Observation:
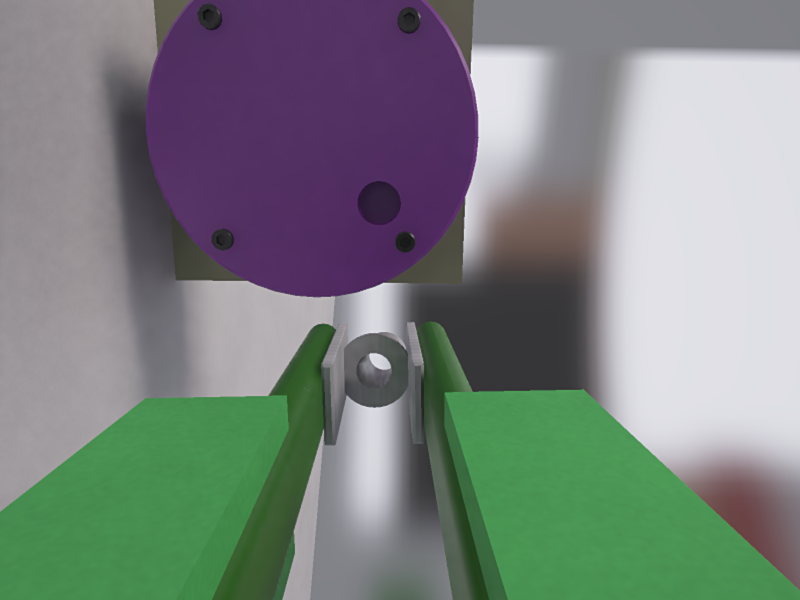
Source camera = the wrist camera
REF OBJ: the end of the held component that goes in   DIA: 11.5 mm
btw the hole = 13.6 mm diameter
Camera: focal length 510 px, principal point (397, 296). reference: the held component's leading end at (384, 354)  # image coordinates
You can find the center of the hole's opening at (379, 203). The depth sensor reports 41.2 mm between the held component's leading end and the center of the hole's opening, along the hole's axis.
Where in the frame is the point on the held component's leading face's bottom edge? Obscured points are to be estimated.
(383, 377)
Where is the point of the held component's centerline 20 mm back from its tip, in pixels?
(374, 370)
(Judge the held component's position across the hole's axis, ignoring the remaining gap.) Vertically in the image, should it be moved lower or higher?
Higher
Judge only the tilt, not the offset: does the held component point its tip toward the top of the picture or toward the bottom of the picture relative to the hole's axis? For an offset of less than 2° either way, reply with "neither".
down
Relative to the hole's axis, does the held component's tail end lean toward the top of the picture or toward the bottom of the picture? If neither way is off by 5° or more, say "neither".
up
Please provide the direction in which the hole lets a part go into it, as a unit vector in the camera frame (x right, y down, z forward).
[-0.01, -0.21, 0.98]
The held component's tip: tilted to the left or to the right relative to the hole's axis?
right
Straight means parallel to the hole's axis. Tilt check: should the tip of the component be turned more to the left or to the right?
left
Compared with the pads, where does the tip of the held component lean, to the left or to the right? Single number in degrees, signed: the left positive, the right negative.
-5
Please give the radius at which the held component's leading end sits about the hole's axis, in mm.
35.8 mm
